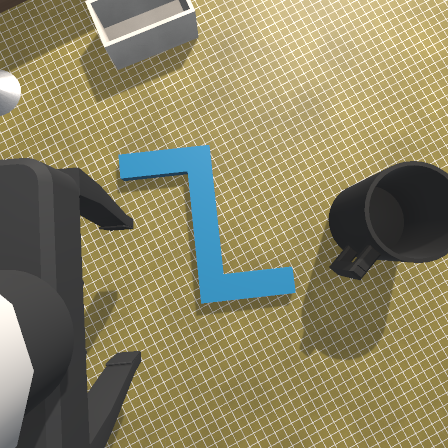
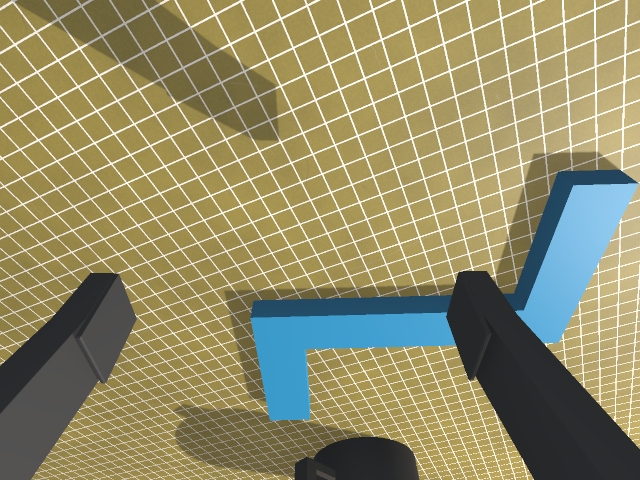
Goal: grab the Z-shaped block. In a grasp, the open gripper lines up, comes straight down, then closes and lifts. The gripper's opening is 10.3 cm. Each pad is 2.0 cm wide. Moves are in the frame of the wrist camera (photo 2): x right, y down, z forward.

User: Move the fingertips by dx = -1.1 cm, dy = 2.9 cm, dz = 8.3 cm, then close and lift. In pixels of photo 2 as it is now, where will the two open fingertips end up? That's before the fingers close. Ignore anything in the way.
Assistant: (183, 329) and (378, 328)

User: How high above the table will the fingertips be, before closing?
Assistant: 0.8 cm

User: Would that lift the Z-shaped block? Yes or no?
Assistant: No

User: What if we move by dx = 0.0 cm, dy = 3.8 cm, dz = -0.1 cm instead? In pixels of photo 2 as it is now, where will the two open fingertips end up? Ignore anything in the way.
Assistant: (127, 418) and (452, 416)

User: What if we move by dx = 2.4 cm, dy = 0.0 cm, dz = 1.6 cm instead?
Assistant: (217, 290) and (504, 288)

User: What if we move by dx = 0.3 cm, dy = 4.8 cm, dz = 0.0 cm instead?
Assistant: (137, 446) and (460, 443)

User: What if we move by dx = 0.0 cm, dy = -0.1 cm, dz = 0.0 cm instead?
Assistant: (128, 295) and (451, 293)
